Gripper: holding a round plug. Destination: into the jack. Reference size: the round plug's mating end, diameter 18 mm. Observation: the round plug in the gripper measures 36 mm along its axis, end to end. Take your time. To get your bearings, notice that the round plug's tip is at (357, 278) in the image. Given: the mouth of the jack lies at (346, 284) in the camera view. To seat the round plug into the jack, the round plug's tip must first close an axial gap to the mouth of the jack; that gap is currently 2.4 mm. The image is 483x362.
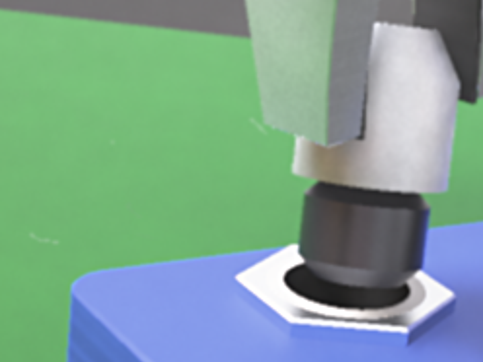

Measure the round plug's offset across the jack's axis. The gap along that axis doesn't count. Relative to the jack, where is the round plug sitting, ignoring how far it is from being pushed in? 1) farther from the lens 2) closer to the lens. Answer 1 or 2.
2

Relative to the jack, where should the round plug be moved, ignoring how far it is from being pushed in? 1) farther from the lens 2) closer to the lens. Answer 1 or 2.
1

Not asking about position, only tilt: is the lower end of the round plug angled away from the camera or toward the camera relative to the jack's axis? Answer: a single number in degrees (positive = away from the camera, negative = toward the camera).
-14

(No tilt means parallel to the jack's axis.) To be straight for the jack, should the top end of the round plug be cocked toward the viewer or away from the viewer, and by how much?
Toward the viewer, 14°

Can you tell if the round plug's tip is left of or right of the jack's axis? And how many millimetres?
1.5 mm right

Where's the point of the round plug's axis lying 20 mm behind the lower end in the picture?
(374, 138)

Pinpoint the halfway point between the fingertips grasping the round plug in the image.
(388, 111)

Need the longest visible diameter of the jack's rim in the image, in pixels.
129

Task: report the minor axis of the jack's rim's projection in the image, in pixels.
50

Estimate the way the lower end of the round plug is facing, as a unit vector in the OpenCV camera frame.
[-0.12, 0.99, 0.05]

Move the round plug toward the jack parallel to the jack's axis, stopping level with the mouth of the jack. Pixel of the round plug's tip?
(356, 294)
